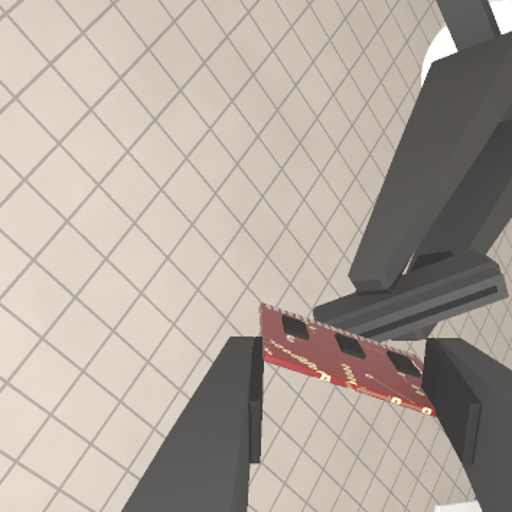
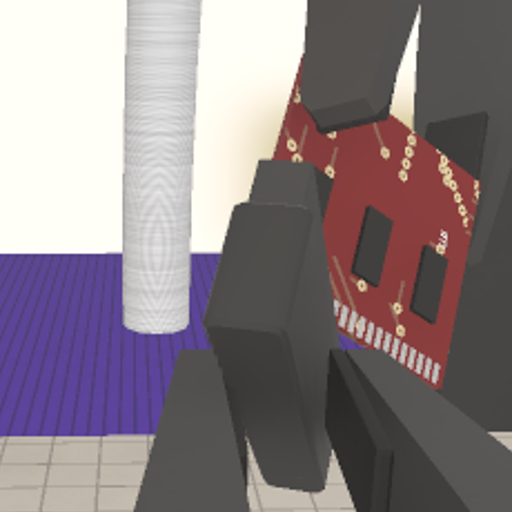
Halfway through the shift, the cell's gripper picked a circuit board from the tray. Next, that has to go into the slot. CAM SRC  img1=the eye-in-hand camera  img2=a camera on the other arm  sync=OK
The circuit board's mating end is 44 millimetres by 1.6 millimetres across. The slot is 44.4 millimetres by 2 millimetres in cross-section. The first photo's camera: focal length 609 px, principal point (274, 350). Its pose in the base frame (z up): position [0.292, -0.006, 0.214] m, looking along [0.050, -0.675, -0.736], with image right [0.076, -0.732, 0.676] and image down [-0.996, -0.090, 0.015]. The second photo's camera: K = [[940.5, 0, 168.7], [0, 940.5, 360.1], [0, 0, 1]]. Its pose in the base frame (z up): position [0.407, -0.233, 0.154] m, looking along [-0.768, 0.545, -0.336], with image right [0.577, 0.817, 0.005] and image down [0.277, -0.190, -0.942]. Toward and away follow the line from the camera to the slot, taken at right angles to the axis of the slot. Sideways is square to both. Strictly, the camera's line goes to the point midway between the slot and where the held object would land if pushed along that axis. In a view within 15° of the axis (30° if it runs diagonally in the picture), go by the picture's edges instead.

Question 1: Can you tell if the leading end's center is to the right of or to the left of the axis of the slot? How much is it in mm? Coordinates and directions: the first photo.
Left, 20 mm
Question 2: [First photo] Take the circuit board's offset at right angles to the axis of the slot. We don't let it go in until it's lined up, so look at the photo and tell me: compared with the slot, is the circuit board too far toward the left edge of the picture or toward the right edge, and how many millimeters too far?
Toward the left edge, 20 mm
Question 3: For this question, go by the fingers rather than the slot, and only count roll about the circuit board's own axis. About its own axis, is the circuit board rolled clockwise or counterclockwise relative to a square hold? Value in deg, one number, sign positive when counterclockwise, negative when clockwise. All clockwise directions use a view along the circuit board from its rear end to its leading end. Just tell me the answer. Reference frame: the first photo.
-19
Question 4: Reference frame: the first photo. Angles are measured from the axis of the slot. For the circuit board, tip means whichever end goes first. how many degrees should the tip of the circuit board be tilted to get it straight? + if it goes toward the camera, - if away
+2°
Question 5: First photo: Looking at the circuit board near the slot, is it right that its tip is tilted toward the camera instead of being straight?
No
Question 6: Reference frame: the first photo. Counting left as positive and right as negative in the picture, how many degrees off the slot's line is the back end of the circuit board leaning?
-4°
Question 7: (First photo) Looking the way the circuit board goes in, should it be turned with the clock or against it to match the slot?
Against it
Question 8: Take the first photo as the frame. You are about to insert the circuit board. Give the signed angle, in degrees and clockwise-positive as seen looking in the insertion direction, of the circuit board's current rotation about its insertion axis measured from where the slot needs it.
+41°
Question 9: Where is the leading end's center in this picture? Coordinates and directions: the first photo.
(338, 331)
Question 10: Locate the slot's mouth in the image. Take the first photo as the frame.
(414, 317)
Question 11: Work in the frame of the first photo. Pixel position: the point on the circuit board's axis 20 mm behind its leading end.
(350, 355)
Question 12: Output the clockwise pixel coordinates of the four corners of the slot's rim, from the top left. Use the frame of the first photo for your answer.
(334, 342), (496, 285), (498, 292), (336, 349)
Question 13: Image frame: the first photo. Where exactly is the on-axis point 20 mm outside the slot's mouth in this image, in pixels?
(433, 345)
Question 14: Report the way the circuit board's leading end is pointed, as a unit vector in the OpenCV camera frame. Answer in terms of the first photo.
[-0.04, -0.31, 0.95]
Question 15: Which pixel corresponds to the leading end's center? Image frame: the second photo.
(346, 335)
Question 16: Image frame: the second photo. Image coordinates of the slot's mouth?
(305, 271)
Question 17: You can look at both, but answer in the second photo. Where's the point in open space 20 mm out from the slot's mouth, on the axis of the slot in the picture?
(330, 161)
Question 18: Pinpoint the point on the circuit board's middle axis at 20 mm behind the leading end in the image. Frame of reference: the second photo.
(371, 229)
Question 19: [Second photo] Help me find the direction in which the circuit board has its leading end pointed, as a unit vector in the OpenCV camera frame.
[-0.28, 0.90, -0.35]
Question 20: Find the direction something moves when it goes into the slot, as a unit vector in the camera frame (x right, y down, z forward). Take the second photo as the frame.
[-0.25, 0.88, -0.41]
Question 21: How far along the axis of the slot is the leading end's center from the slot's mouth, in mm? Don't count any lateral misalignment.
1 mm
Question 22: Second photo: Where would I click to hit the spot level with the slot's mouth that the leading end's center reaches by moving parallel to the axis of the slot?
(344, 342)
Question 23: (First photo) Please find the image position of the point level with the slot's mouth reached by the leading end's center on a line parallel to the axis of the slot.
(337, 329)
